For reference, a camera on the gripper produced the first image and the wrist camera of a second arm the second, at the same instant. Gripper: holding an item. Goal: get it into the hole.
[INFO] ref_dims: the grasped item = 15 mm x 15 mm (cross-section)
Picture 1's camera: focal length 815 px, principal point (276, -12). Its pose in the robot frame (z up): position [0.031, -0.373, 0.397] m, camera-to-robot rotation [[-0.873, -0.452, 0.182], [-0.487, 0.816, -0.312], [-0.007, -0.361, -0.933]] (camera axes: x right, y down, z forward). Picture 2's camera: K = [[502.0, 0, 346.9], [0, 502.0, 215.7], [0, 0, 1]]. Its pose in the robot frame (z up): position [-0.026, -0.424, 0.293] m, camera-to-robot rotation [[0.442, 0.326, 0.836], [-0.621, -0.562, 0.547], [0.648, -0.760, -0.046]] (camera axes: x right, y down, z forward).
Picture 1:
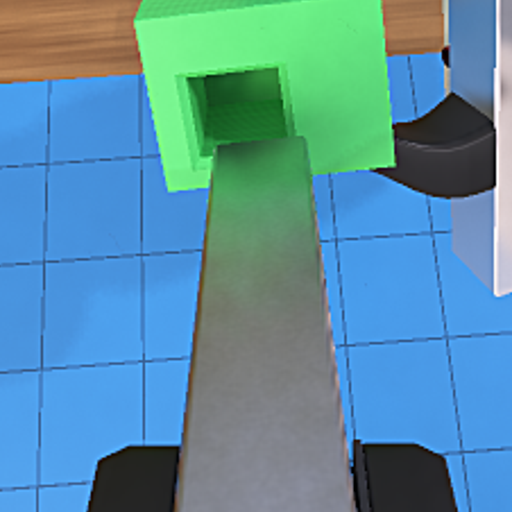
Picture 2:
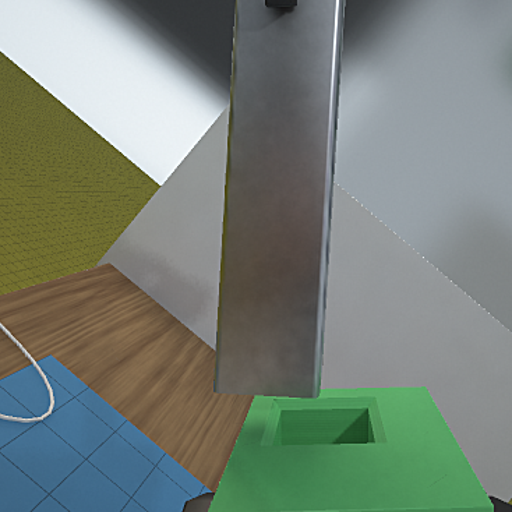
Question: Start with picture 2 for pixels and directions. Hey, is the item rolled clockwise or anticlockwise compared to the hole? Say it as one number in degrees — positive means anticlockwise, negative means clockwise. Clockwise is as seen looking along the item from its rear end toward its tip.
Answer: -1
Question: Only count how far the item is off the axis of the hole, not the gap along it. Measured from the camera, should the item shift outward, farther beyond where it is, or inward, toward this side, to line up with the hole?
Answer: Outward
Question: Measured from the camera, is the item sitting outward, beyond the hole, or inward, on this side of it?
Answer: Inward
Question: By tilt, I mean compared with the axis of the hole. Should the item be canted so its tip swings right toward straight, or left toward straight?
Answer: Right
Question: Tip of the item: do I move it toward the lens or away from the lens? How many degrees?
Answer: Toward the lens, 2°
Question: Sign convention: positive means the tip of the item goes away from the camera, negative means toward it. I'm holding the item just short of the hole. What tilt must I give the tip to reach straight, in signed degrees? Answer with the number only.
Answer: -2
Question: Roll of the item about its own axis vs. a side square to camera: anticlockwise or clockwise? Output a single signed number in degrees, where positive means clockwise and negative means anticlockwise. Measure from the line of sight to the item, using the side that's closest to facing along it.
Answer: 6
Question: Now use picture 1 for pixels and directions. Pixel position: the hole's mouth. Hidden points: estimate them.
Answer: (238, 117)
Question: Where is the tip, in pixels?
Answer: (264, 182)
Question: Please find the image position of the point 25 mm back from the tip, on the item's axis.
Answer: (266, 277)
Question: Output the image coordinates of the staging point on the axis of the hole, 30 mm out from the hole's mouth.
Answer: (230, 228)
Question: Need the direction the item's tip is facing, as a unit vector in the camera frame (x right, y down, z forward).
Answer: [-0.02, -0.27, 0.96]
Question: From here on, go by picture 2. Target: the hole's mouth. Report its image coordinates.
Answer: (324, 418)
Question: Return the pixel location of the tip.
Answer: (272, 377)
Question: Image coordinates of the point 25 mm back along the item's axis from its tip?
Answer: (282, 215)
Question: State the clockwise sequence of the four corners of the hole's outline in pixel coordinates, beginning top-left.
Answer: (281, 402), (368, 400), (376, 438), (271, 441)
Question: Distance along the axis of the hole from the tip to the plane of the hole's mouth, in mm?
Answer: 8.0 mm
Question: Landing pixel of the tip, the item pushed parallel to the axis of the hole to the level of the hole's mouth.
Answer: (273, 428)
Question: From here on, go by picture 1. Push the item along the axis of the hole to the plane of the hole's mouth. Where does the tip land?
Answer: (264, 156)
